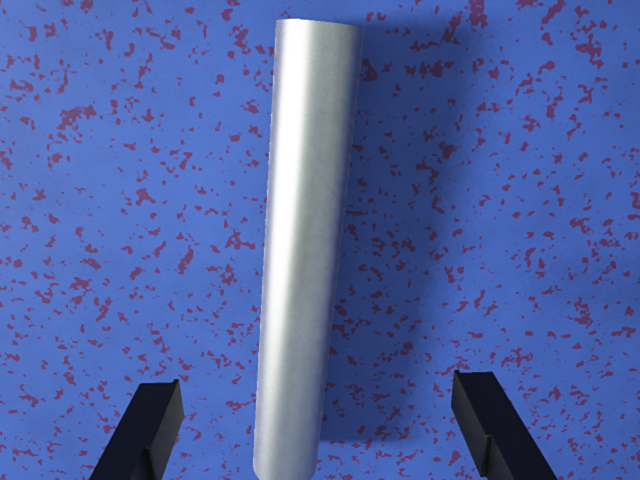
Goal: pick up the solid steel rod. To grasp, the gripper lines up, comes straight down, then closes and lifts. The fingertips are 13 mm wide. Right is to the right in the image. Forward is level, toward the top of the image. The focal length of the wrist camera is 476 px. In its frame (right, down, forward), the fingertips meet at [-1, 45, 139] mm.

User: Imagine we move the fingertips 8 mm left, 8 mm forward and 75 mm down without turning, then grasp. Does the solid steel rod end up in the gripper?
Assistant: Yes

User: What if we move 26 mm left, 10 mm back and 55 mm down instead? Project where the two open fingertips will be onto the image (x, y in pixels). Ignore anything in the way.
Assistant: [153, 330] and [348, 324]

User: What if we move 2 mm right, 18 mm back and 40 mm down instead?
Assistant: [216, 368] and [422, 361]

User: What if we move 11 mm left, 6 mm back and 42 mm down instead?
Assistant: [182, 337] and [390, 330]

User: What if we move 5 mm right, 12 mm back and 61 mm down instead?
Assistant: [232, 325] and [419, 319]

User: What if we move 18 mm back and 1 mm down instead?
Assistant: [188, 442] and [445, 432]

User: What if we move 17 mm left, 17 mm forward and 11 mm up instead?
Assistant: [96, 369] and [403, 359]

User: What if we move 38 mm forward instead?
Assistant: [167, 278] and [465, 269]
